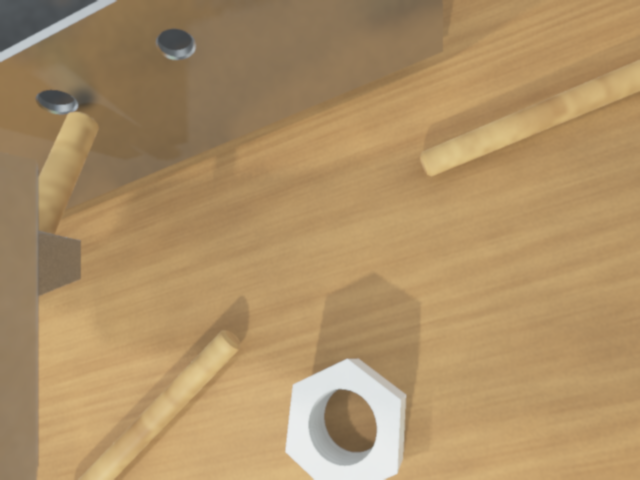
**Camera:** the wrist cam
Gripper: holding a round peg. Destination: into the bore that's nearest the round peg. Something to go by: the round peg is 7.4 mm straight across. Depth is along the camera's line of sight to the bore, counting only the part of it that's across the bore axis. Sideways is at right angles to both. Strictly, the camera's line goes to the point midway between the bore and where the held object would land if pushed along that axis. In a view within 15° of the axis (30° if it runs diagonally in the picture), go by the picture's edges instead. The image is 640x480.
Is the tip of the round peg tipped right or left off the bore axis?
right
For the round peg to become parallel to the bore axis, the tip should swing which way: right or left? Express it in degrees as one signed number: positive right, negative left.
-20.0
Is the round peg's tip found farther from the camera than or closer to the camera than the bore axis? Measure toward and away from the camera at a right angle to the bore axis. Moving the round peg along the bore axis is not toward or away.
farther
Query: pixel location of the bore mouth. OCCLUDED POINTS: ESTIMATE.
(57, 102)
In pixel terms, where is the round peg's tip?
(84, 119)
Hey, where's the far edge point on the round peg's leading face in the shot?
(85, 125)
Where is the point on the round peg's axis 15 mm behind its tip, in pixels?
(63, 167)
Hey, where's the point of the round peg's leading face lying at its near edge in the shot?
(84, 113)
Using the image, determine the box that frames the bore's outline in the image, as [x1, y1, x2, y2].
[37, 91, 75, 113]
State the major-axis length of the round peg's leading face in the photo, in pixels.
25
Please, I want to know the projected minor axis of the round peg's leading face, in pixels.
11
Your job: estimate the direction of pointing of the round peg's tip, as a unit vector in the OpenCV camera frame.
[0.11, -0.91, 0.40]
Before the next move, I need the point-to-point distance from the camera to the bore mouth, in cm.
12.6 cm
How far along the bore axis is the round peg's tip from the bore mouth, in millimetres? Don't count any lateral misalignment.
3.0 mm
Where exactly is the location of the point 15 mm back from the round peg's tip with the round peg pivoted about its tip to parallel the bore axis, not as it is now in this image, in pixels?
(87, 168)
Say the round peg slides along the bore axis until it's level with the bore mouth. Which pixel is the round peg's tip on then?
(84, 110)
